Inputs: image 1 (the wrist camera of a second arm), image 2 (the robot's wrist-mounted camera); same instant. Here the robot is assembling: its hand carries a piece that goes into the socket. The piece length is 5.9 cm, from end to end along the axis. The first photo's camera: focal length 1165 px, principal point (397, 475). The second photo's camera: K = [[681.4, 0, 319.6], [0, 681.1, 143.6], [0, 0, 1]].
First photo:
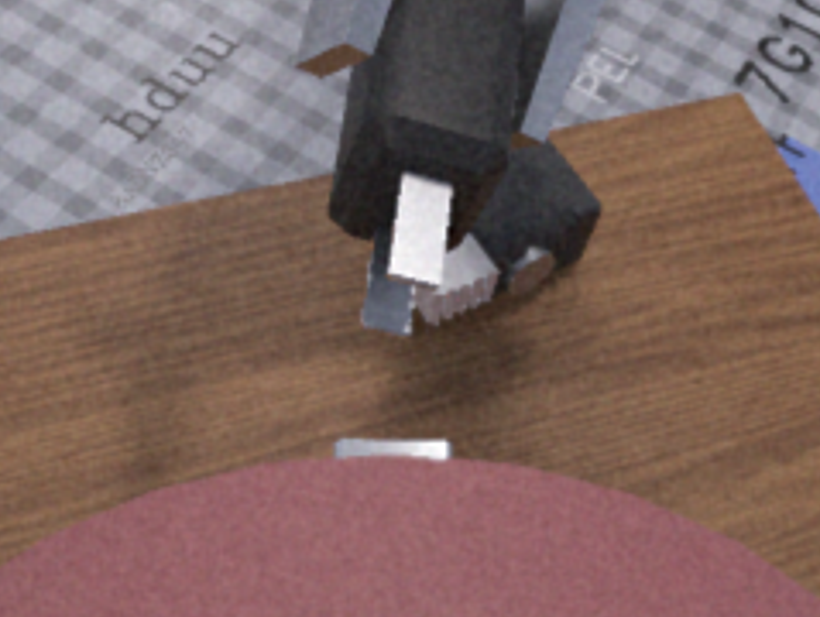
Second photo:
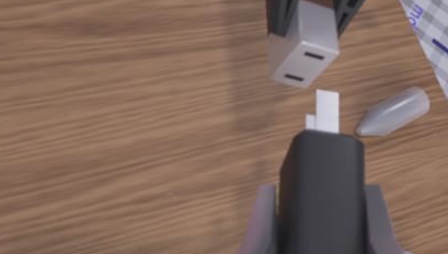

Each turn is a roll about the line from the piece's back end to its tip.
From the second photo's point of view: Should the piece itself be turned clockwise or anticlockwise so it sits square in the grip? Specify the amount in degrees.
14° anticlockwise

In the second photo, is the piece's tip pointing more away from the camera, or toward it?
Away

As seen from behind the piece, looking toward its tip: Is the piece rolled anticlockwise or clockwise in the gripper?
Clockwise

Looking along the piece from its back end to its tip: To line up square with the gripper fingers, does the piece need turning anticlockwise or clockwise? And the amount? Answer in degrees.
14° anticlockwise
